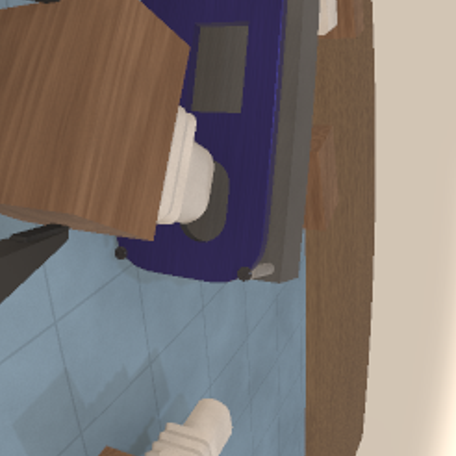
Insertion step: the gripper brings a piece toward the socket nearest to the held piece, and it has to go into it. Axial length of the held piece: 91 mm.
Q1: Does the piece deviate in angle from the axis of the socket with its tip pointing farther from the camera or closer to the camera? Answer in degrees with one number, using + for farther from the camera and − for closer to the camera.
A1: -3
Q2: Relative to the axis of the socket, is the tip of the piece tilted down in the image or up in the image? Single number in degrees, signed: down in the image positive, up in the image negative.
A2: 11
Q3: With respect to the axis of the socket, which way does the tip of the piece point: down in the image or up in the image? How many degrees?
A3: 11° down
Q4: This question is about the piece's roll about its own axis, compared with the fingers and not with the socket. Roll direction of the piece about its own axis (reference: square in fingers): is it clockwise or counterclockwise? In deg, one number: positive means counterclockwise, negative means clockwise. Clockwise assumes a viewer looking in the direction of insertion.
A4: 1
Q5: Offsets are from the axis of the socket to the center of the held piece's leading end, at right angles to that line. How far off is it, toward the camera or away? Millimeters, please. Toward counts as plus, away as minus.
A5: -2.0 mm
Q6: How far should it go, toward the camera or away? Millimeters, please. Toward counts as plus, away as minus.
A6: +2.0 mm
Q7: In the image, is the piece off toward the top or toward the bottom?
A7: Top
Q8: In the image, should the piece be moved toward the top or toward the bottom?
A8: Bottom
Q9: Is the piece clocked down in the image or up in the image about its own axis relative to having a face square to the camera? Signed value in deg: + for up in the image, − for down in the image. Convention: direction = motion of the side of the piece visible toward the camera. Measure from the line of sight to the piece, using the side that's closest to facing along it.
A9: 20
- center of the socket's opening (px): (203, 200)
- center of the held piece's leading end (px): (190, 184)
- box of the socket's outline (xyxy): [178, 159, 229, 241]
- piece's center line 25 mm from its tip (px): (156, 167)
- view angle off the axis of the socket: 26°
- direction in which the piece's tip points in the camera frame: [0.45, 0.37, 0.81]
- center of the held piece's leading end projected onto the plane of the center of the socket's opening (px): (200, 186)
